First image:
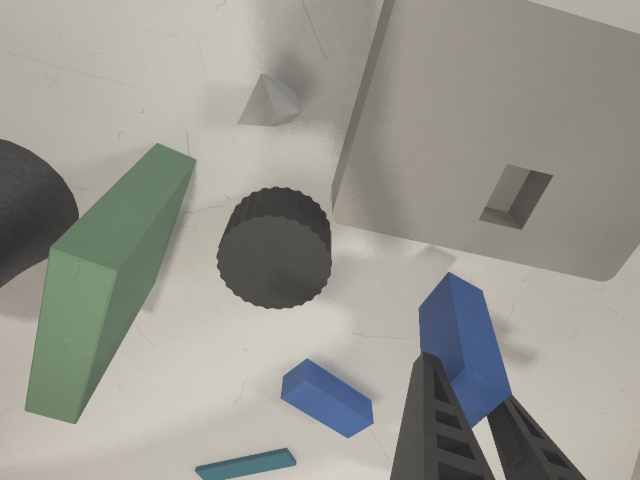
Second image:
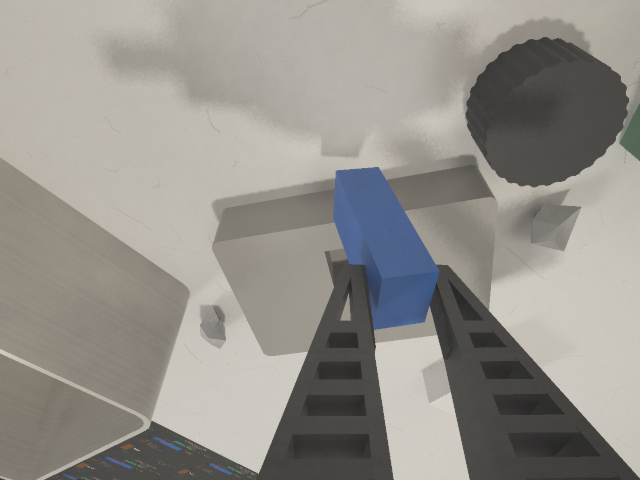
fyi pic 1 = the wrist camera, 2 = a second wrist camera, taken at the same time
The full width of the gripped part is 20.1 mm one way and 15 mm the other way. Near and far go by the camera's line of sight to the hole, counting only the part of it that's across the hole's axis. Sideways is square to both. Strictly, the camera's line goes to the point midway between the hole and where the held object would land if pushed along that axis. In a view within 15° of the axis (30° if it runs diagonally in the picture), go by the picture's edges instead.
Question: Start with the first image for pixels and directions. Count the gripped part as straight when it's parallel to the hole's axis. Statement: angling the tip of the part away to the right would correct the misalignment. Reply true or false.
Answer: false

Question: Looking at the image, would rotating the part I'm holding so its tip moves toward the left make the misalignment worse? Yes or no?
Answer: No

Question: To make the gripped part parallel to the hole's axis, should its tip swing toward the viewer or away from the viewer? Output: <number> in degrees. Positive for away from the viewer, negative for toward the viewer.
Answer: -10

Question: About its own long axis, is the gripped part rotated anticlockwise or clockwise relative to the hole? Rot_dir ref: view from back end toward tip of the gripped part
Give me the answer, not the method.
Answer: clockwise

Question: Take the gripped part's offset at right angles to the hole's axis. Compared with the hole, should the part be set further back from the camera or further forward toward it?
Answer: Further forward

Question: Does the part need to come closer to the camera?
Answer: Yes.
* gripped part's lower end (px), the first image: [449, 299]
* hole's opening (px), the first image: [514, 198]
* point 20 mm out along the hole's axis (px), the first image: [538, 227]
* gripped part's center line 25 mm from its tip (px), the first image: [456, 341]
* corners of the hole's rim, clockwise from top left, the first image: [507, 163], [553, 175], [521, 230], [478, 220]
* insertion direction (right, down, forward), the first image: [0.01, -0.53, 0.85]
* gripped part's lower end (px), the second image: [355, 193]
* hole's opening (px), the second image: [348, 267]
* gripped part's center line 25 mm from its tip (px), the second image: [375, 238]
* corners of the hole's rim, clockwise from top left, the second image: [324, 251], [365, 244], [371, 282], [333, 287]
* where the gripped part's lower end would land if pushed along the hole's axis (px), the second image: [353, 181]
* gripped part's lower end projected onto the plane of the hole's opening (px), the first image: [444, 286]

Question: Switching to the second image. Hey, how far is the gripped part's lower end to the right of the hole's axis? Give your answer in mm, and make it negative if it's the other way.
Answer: 5.2

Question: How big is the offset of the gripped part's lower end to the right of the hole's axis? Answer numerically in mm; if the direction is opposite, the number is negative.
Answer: 5.2
